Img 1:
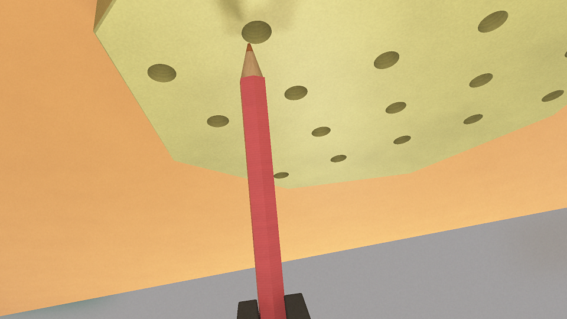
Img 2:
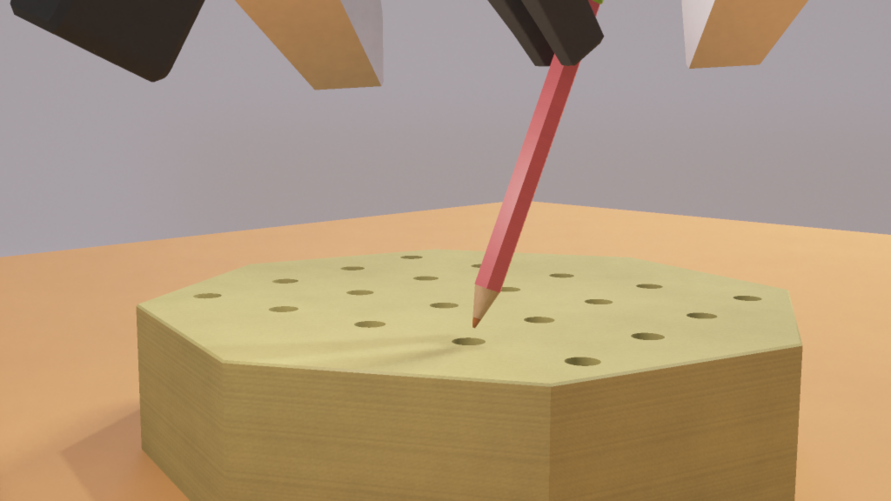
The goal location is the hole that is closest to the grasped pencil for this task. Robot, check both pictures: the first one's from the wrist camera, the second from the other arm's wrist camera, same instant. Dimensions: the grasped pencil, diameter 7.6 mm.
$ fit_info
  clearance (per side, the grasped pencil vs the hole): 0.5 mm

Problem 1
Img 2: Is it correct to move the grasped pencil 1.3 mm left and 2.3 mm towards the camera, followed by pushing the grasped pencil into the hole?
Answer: No. That move goes the wrong way. Tilt the grasped pencil's tail end 19 degrees left and 9 degrees towards the camera, pivoting on its leading end. Shift the grasped pencil 1.3 mm left and 2.3 mm away from the camera. Then push it straight in.
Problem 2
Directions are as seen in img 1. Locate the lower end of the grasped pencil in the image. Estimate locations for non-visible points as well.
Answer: (248, 43)
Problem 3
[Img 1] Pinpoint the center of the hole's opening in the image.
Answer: (256, 32)
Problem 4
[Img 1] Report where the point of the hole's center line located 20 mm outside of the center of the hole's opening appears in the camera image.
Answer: (264, 88)
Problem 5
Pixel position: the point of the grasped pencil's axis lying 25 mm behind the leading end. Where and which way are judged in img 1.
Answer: (256, 131)
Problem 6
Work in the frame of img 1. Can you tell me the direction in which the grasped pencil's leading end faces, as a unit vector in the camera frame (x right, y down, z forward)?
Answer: [-0.09, -0.99, 0.09]
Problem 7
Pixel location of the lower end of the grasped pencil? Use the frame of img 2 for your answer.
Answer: (473, 327)
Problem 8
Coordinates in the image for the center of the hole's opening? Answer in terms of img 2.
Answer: (468, 341)
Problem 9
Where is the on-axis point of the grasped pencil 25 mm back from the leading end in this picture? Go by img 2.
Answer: (506, 233)
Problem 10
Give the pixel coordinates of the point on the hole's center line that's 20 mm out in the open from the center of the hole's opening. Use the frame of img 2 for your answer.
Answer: (469, 263)
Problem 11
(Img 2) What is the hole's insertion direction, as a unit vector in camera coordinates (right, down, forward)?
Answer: [0.00, 0.99, 0.15]
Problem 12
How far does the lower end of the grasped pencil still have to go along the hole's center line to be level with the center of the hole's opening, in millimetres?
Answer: 4.0 mm
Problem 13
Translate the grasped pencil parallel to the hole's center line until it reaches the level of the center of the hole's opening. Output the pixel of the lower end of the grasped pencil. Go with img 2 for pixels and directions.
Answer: (473, 343)
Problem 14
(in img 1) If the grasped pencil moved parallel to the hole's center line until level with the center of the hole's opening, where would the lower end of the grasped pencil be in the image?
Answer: (247, 33)
